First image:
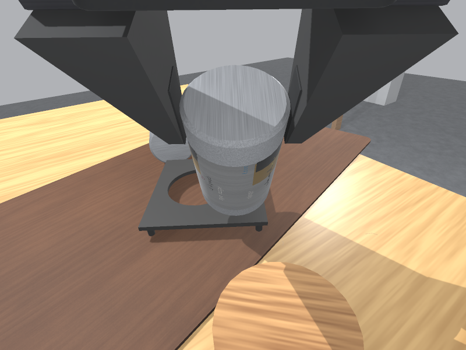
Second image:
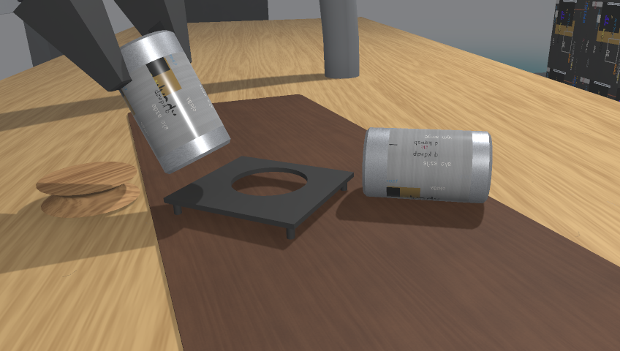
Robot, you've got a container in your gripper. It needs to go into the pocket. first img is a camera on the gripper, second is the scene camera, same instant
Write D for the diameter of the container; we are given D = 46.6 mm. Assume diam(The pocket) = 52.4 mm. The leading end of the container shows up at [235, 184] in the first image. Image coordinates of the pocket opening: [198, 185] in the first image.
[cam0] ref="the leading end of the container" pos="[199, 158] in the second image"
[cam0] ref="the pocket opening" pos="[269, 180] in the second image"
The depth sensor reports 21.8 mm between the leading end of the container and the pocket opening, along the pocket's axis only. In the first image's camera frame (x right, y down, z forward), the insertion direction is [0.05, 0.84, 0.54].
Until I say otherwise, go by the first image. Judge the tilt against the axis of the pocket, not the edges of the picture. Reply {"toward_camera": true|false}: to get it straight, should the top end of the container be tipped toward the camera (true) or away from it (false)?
{"toward_camera": false}
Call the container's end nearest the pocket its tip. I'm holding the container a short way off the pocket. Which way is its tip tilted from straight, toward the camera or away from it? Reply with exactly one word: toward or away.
away
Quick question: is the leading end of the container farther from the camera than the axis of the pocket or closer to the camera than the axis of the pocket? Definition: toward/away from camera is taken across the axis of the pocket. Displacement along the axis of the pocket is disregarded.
closer
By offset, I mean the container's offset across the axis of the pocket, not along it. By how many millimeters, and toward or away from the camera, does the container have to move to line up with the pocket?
35.1 mm away from the camera.
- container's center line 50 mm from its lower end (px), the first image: [235, 140]
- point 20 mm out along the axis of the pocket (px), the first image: [195, 165]
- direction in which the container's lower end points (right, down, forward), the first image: [0.01, 0.48, 0.88]
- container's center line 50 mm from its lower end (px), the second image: [161, 88]
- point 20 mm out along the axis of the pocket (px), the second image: [267, 152]
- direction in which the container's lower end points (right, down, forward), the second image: [0.46, 0.88, 0.13]
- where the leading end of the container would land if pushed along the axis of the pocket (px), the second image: [203, 189]
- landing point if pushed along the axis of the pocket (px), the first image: [236, 208]
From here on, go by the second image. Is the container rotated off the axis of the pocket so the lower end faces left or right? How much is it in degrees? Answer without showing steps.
right, 23°
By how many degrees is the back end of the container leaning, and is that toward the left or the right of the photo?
23°, toward the left.
